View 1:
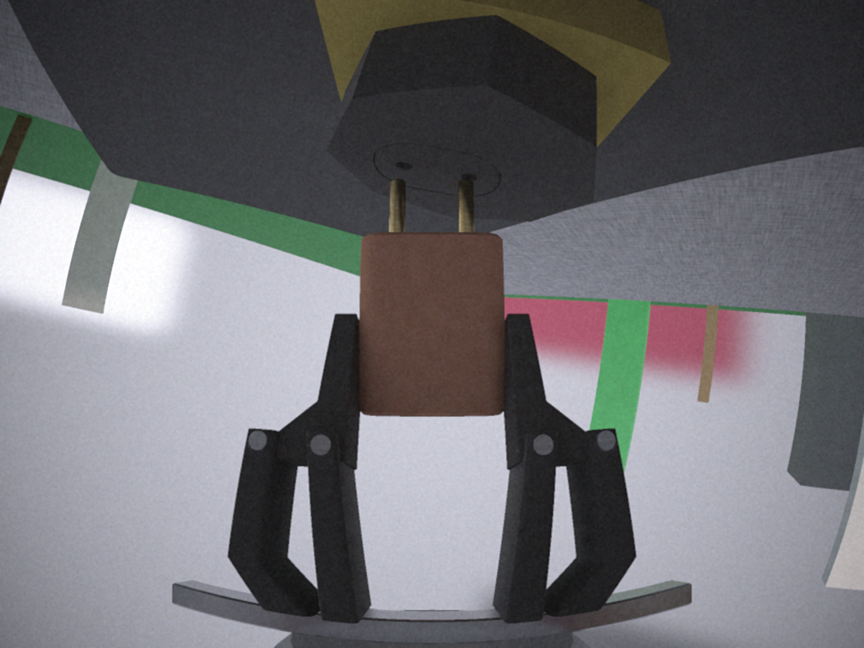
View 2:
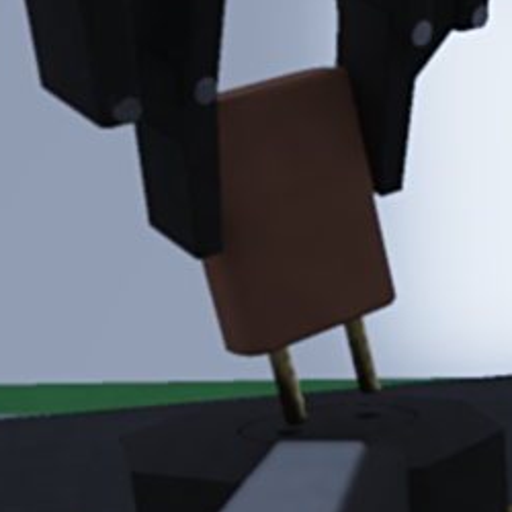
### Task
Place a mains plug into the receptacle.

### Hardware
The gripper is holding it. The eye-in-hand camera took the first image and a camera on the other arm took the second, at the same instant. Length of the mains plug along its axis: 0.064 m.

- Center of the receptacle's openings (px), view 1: (436, 172)
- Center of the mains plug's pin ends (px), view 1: (431, 180)
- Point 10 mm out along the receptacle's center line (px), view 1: (430, 203)
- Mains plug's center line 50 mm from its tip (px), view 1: (431, 360)
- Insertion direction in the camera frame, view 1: [0.17, -0.98, 0.08]
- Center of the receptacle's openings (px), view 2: (329, 423)
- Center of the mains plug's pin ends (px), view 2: (334, 406)
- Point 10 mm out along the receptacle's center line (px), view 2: (325, 375)
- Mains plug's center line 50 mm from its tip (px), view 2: (273, 160)
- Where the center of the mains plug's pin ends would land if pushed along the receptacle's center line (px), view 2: (335, 423)
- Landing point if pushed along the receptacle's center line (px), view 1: (434, 170)
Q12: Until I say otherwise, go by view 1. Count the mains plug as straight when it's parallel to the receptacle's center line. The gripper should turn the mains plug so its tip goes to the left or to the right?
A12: So the tip goes to the right.
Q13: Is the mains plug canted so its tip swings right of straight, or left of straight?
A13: Left
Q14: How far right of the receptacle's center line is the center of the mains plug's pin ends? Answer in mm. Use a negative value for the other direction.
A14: -1
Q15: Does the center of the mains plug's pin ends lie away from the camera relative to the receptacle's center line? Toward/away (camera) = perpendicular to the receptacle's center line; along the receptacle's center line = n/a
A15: No
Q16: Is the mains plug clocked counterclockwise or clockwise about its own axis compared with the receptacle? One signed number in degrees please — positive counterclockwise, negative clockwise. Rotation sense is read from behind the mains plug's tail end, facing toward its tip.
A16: +3
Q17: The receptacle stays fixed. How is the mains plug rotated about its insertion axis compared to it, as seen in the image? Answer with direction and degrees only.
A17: counterclockwise 3 degrees
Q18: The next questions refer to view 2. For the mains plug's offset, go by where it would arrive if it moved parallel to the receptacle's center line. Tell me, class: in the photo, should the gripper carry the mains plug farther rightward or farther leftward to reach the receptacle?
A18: It should carry it farther leftward.
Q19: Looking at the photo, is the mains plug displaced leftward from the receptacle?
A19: No
